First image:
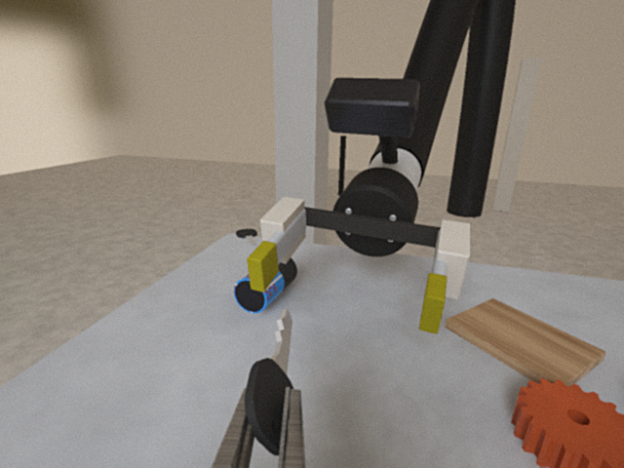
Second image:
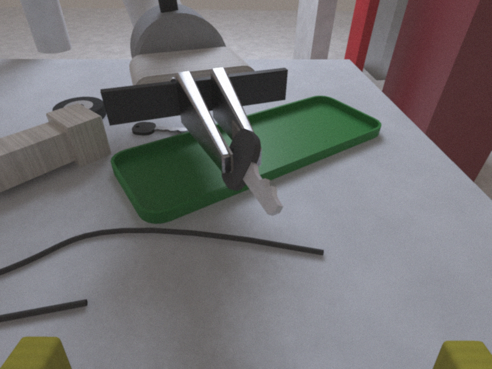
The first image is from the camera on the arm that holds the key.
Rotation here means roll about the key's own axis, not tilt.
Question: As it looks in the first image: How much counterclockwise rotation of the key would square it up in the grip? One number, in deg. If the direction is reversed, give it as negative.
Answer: -30
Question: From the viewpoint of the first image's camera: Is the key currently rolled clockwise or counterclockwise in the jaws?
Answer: Counterclockwise
